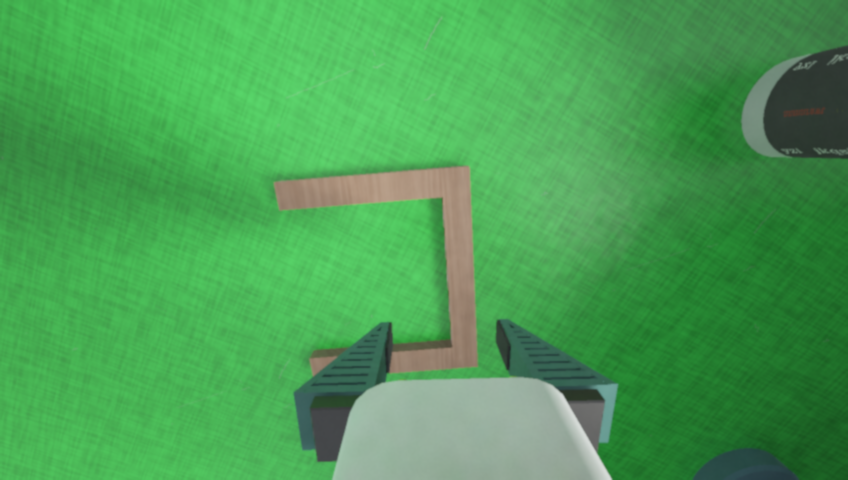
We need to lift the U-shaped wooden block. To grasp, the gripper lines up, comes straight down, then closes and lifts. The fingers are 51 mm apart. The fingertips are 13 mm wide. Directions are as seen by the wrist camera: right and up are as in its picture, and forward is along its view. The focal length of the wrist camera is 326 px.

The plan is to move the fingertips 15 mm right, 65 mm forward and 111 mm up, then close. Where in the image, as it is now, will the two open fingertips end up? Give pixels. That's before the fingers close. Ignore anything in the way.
[423, 146] and [496, 144]

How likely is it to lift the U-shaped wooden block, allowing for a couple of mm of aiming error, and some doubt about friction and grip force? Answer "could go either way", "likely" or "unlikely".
unlikely

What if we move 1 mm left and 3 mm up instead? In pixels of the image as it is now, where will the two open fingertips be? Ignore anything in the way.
[389, 327] and [492, 325]

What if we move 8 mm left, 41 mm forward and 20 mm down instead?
[385, 346] and [468, 344]

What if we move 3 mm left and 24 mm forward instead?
[391, 321] and [480, 318]

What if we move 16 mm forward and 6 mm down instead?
[395, 335] and [489, 333]
